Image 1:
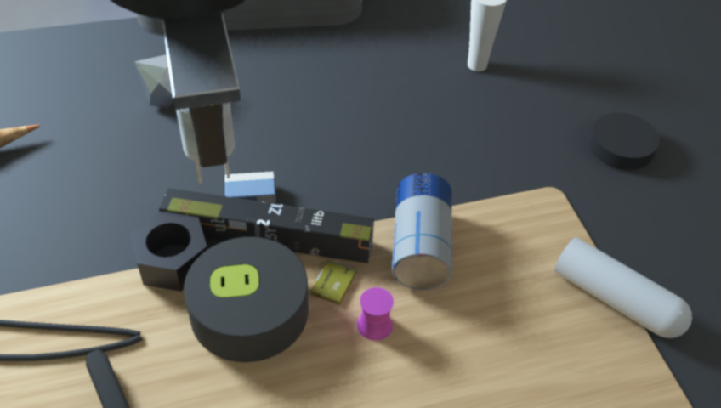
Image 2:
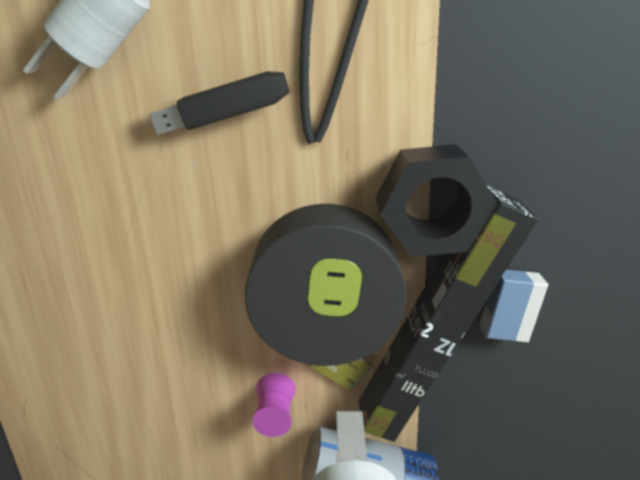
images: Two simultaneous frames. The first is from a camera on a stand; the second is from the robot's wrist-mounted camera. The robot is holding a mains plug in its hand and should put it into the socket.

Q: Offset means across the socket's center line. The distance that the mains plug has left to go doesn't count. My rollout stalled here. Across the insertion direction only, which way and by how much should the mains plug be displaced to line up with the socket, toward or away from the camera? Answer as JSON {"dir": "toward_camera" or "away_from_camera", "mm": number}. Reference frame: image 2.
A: {"dir": "away_from_camera", "mm": 3}

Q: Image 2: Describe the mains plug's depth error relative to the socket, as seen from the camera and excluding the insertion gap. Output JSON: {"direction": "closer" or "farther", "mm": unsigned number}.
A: {"direction": "closer", "mm": 3}

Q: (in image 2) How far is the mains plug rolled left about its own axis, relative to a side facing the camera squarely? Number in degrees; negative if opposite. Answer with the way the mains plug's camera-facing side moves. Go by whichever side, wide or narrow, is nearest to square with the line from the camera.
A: -4

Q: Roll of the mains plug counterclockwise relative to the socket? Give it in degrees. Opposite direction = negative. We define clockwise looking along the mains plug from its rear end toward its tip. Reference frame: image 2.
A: 6

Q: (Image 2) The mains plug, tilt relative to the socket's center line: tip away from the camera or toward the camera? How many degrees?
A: 0°
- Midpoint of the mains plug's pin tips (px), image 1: x=213, y=176
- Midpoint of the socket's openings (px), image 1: x=234, y=280
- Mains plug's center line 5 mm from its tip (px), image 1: x=212, y=168
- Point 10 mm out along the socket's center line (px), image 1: x=233, y=269
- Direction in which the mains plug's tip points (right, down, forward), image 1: [-0.03, 0.66, 0.75]
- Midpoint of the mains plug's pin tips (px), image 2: x=348, y=432
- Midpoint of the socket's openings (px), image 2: x=334, y=288
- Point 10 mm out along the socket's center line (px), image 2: x=335, y=301
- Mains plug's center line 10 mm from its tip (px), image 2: x=350, y=464
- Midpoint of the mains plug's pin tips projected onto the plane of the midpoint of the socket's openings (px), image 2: x=338, y=282
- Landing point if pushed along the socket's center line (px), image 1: x=229, y=279
